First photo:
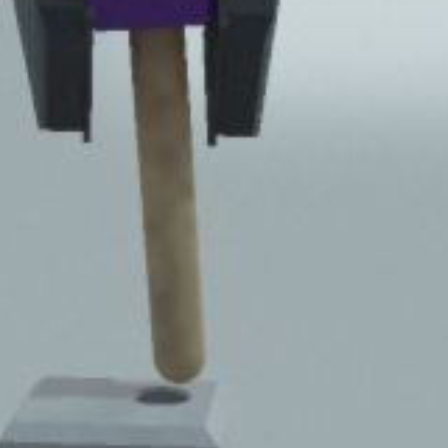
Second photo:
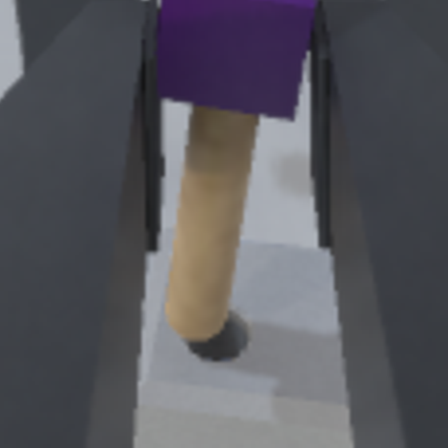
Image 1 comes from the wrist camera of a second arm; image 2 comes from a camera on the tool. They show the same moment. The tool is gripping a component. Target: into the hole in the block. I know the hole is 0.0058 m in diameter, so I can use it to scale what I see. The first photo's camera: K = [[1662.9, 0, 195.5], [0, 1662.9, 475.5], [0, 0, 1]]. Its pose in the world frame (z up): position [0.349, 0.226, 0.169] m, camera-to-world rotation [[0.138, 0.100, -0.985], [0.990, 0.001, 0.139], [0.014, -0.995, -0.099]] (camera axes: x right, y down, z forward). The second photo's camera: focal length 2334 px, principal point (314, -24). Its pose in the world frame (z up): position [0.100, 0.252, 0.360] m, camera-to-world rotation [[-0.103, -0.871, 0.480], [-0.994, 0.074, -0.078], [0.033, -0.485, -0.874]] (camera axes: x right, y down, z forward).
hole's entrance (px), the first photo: (161, 395)
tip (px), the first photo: (181, 382)
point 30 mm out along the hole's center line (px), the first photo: (159, 108)
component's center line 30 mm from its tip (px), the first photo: (161, 94)
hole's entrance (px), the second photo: (217, 331)
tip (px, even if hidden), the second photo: (194, 326)
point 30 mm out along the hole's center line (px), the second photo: (226, 119)
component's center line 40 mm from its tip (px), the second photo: (236, 32)
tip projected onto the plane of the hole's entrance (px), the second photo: (194, 335)
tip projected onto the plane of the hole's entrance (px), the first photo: (181, 394)
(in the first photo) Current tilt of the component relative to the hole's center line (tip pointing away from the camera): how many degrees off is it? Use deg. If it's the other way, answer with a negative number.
0
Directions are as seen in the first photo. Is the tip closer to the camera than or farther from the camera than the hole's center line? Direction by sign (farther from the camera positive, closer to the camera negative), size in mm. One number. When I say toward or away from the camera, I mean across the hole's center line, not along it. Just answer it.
+1
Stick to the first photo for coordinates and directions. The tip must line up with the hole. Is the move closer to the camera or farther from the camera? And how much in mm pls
closer, 1 mm
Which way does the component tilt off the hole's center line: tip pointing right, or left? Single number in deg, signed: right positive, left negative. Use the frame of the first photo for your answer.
+4
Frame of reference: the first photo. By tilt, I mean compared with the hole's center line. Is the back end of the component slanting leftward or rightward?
It slants leftward.
